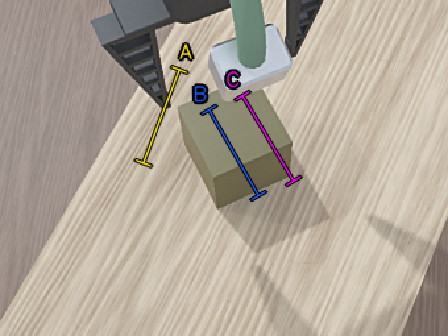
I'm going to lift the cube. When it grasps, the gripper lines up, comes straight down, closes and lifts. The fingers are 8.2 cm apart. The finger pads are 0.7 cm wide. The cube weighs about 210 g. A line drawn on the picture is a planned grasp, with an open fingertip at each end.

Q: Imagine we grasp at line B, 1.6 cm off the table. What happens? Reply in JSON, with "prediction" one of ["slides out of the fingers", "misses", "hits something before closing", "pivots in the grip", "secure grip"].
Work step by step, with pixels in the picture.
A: Open fingertips: (209, 109) and (258, 195)
Way in: clear.
The fingers overlap it by 4.6 cm from their tips.
Width at the pads: 6.1 cm
Once gripped, the pads press on it head-on.
Weight: about 210 g
Center of mass: (235, 142), 0.2 cm horizontally from the middle of where it's gripped
The pads can hold that.
Answer: {"prediction": "secure grip"}
